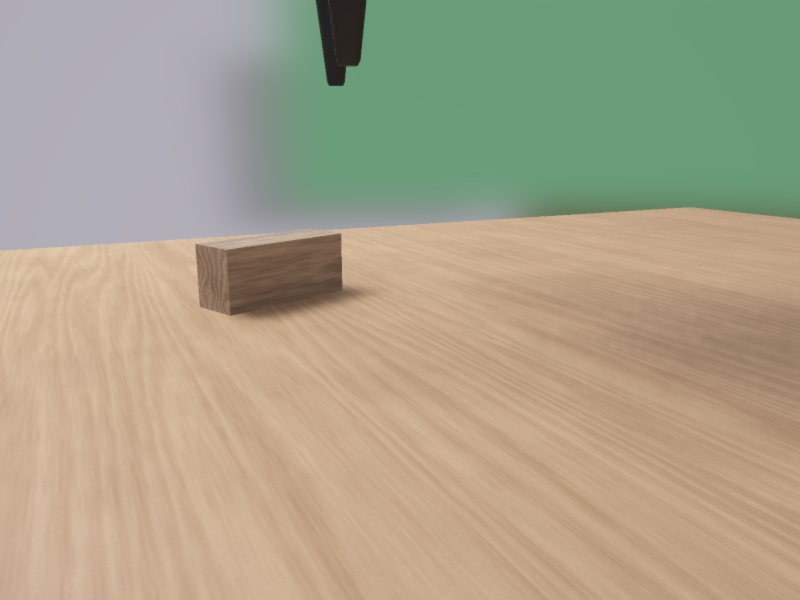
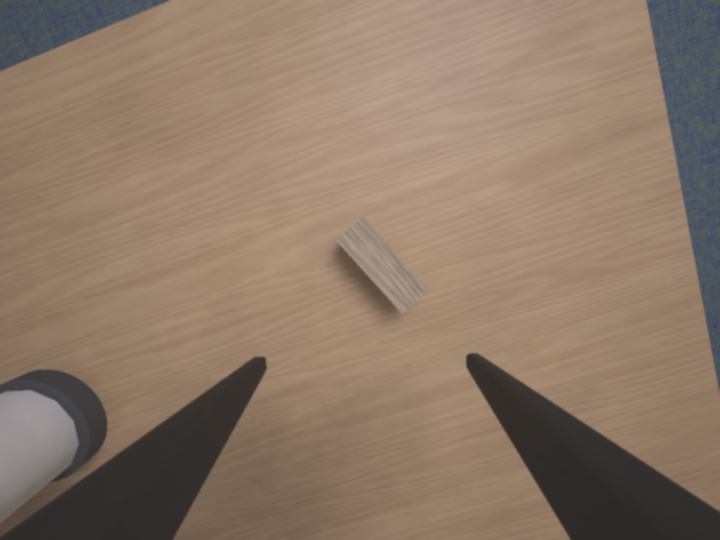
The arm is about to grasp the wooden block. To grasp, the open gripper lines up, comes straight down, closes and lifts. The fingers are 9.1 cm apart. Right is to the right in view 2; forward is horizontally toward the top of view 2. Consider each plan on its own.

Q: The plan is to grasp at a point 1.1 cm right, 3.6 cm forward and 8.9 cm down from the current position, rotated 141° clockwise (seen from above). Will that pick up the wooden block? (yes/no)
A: yes

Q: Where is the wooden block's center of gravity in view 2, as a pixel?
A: (382, 263)

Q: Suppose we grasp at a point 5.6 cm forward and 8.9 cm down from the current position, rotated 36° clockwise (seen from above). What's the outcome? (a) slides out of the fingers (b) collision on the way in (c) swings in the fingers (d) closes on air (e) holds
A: b

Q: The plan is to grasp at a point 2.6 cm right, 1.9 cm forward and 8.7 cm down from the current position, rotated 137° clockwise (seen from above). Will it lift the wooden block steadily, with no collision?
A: Yes.

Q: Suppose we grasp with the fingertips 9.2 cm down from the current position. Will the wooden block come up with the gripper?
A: No.

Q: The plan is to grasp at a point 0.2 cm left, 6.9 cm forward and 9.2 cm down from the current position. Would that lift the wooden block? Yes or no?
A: No

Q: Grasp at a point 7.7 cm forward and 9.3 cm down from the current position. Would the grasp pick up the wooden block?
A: No.

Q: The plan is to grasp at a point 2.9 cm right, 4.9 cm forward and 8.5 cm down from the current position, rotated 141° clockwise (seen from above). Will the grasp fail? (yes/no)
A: no
